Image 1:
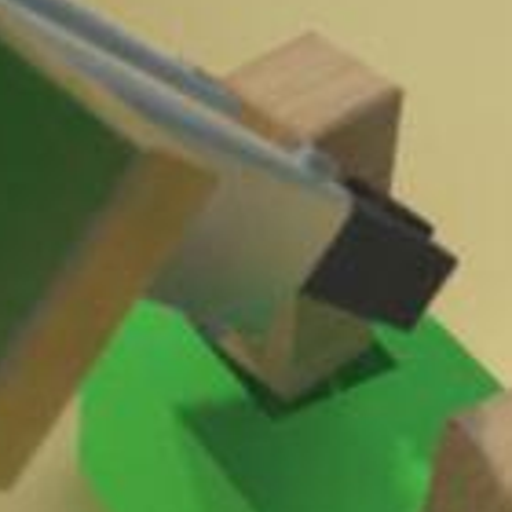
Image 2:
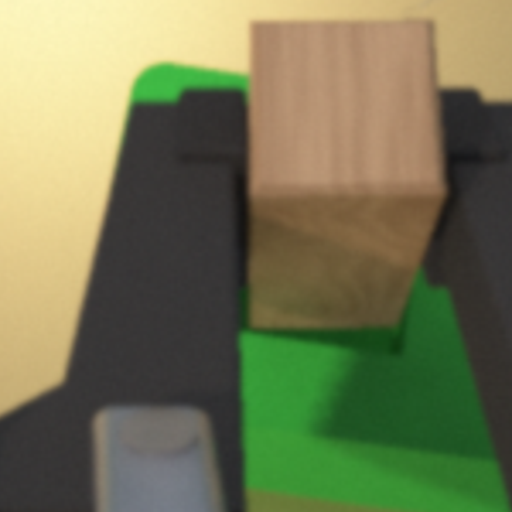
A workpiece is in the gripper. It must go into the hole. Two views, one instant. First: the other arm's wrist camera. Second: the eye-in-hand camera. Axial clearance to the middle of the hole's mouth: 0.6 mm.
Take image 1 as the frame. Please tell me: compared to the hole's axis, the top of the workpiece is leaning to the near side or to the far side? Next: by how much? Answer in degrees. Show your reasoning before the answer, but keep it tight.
If it were straight, the workpiece would be seen about 45° from end-on
It's seen about 44° from end-on
Its top leans 45 - 44 = 1° to the near side, so its leading end points to the far side
=> Near side, 1 degree
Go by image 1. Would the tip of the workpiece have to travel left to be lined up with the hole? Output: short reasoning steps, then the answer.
Leading end at (288, 343), hole at (293, 343)
Gap along the axis ≈ 0.6 mm
Pushed straight in, it lands at (287, 346)
Its miss has a component of 5.0 px left
Scale that way ≈ 7.69 px/mm
Offset = 5.0 / 7.69 = 0.7 mm
=> No
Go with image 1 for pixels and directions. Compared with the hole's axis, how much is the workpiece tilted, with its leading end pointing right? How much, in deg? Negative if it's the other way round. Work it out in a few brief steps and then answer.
Leading end at (288, 343)
30 mm back along its center line: (302, 166)
If it were straight, that would be at (314, 165)
The difference has a component of 10.9 px left
At about 8.47 px/mm, that's 10.9 / 8.47 = 1.3 mm
Its top leans asin(1.3 / 30) = 2° that way, so its leading end points right
=> 2
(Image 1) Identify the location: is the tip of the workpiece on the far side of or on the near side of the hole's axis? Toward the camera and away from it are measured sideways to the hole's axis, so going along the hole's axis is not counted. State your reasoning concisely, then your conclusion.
Image 1: leading end at (288, 343), hole at (293, 343)
Image 2: leading end at (321, 259), hole at (320, 252)
Let g be the gap along the axis, d the offset away from image 1's camera, and s the offset to the right in image 1
s ≈ -0.6 mm
In image 1 it looks -0.2 mm out along the axis: 0.71 g + 0.71 d = -0.2
In image 2 it looks 0.3 mm across the axis (right is positive): -0.79 d + 0.61 s = 0.3
Solving: g = 0.6 mm, d = -0.8 mm
=> Near side
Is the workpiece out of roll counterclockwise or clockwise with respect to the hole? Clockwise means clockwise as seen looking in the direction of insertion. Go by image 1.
Counterclockwise
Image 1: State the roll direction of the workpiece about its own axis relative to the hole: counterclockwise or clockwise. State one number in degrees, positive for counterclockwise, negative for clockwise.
10
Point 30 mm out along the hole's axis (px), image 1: (319, 166)
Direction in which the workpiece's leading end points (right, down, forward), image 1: [-0.02, 0.76, 0.65]
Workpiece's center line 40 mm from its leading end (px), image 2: (344, 115)
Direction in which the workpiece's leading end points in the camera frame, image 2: [0.01, 0.43, 0.90]
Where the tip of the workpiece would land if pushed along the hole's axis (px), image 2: (321, 261)
